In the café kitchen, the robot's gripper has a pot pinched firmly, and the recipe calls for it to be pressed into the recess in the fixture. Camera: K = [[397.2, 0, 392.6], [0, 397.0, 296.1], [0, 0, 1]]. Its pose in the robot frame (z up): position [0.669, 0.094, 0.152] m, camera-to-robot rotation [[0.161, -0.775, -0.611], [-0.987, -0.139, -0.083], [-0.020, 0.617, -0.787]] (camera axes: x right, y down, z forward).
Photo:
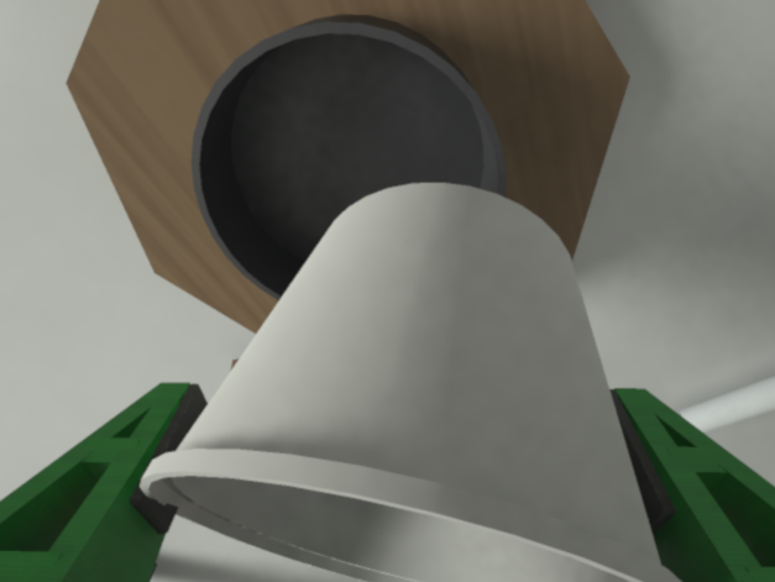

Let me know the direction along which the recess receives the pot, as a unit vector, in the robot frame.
[0.00, 0.00, -1.00]
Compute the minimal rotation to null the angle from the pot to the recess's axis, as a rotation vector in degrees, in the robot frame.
[9, 13, 0]
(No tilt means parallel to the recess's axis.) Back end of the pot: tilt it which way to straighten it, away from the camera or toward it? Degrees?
Toward the camera, 12°
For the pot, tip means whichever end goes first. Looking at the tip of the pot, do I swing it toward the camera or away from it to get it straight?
Away
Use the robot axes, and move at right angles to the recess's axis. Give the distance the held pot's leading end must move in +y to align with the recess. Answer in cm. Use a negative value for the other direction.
2.15
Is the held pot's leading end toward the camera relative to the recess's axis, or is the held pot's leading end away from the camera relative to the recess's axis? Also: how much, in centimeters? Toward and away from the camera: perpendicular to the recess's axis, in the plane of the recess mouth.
Away, 1.10 cm
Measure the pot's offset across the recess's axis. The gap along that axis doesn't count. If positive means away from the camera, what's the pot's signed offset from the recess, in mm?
+11.0 mm
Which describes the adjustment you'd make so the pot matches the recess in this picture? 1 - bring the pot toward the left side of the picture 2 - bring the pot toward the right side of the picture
1
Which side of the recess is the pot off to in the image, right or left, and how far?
Right, 20.3 mm
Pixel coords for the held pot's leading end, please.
(439, 291)
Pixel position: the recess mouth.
(350, 207)
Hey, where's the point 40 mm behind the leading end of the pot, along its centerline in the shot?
(404, 488)
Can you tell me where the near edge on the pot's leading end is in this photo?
(452, 183)
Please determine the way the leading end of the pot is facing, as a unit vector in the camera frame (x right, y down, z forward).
[0.20, -0.74, 0.64]
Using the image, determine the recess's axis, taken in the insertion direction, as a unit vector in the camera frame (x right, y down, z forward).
[0.02, -0.62, 0.79]
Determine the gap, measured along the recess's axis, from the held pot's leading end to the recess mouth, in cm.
1.58 cm
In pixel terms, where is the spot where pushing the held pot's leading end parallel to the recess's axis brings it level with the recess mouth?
(434, 252)
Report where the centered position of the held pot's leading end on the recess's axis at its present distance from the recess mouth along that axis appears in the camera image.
(341, 242)
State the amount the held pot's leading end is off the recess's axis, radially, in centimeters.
2.31 cm
